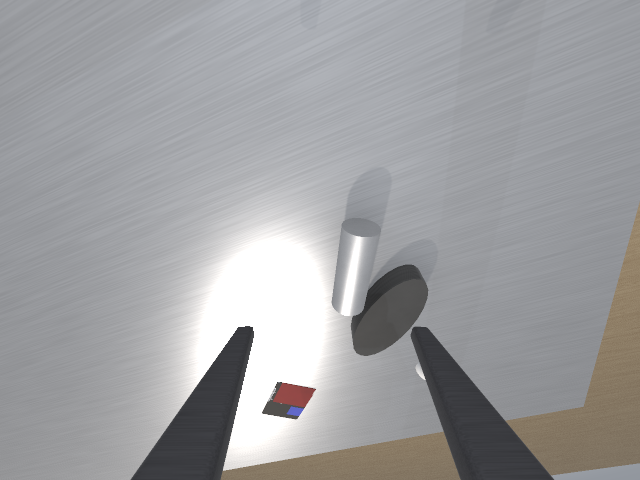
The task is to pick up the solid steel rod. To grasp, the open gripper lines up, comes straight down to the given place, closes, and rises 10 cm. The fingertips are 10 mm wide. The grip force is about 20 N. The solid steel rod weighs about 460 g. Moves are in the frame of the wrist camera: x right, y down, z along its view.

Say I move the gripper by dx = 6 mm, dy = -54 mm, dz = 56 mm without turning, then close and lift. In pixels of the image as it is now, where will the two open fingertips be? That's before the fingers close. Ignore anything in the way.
[280, 234] and [394, 235]

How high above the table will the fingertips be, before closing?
22 mm

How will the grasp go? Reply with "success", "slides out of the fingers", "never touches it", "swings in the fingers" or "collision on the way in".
slides out of the fingers

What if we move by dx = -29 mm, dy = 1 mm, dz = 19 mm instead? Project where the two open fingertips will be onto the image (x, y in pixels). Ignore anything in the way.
[214, 321] and [353, 322]

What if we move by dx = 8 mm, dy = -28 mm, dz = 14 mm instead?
[273, 275] and [416, 276]
